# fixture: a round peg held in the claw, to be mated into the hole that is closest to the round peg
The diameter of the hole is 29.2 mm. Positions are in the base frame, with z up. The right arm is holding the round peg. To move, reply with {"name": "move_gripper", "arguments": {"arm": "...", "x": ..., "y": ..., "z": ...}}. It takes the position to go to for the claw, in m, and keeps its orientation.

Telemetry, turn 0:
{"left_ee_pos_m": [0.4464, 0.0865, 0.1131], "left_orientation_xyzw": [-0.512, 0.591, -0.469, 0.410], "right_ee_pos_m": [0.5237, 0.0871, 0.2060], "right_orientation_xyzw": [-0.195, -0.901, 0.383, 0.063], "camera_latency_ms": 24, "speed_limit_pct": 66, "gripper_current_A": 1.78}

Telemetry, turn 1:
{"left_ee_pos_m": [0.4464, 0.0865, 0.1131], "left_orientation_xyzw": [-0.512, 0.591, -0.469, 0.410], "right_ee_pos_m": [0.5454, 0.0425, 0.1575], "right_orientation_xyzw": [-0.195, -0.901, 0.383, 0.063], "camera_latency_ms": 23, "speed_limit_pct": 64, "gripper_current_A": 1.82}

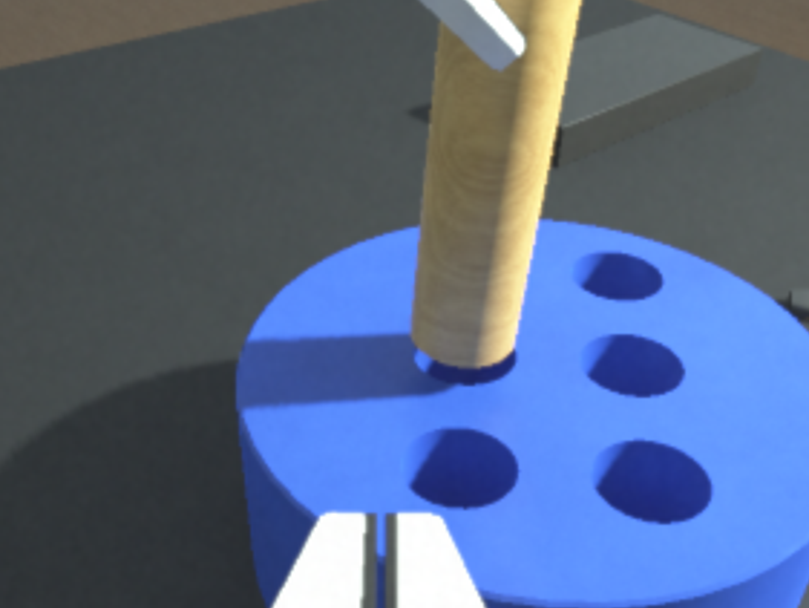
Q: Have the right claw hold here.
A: {"name": "move_gripper", "arguments": {"arm": "right", "x": 0.5454, "y": 0.0425, "z": 0.1575}}
